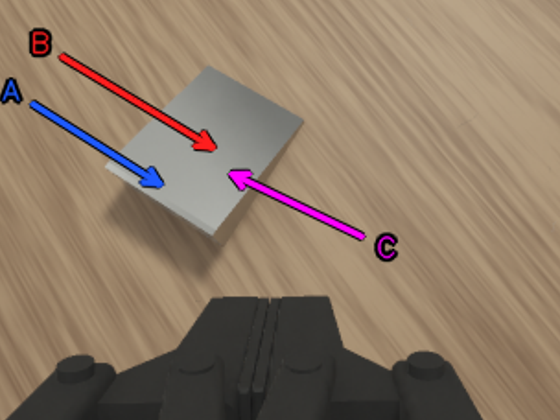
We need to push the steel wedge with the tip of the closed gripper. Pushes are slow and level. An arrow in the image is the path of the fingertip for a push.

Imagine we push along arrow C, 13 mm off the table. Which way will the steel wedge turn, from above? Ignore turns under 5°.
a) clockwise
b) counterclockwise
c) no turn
c
